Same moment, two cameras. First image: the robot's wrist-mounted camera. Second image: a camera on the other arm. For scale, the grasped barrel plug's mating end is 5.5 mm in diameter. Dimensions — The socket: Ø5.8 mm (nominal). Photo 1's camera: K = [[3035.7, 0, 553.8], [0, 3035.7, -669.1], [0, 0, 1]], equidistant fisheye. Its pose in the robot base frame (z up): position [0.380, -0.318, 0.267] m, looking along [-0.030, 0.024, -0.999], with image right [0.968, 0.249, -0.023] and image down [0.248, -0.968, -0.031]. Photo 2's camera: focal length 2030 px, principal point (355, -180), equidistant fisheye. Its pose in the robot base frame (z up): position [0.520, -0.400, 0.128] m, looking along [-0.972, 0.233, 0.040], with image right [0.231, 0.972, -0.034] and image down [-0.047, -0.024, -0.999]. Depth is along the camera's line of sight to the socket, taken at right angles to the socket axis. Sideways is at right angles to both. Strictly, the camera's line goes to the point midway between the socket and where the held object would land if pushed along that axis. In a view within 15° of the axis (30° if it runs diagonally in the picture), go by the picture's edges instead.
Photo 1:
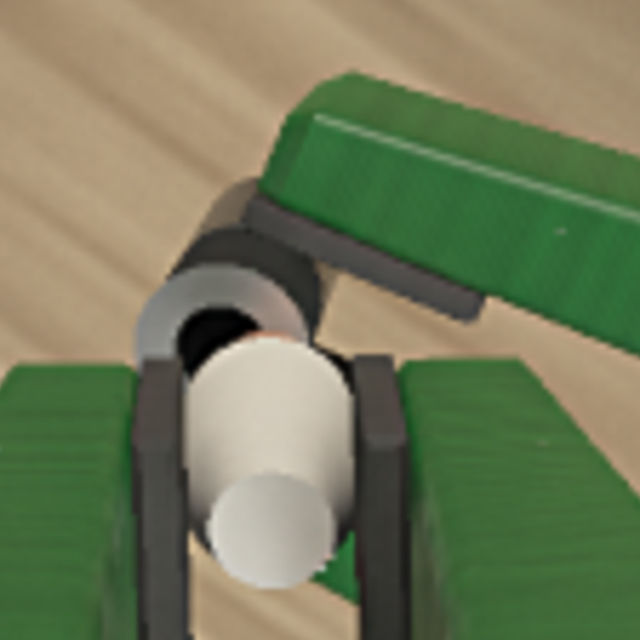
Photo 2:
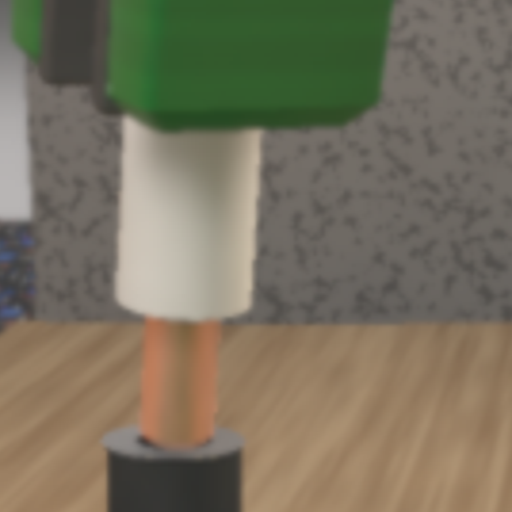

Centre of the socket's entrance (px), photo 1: (221, 349)
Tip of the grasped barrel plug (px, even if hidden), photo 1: (267, 370)
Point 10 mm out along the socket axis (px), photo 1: (200, 393)
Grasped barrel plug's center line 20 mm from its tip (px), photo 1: (269, 462)
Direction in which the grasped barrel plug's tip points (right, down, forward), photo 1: [-0.10, 0.08, 0.99]
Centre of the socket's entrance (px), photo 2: (173, 440)
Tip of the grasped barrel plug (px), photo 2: (176, 440)
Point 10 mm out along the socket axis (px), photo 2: (173, 312)
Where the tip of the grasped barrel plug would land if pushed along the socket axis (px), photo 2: (176, 450)
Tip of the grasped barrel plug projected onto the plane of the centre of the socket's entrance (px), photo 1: (268, 366)
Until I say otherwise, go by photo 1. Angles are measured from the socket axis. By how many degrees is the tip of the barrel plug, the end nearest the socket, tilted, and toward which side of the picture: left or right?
5.8° to the left
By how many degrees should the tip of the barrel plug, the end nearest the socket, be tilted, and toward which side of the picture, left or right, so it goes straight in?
5.8° to the right
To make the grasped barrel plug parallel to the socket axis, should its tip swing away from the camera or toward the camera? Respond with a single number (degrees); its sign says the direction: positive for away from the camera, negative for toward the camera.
-3.1
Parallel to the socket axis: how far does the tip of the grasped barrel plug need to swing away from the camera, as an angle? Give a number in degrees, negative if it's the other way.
-3.1
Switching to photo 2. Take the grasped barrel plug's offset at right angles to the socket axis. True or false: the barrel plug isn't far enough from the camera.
True
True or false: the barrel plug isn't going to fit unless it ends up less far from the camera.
False
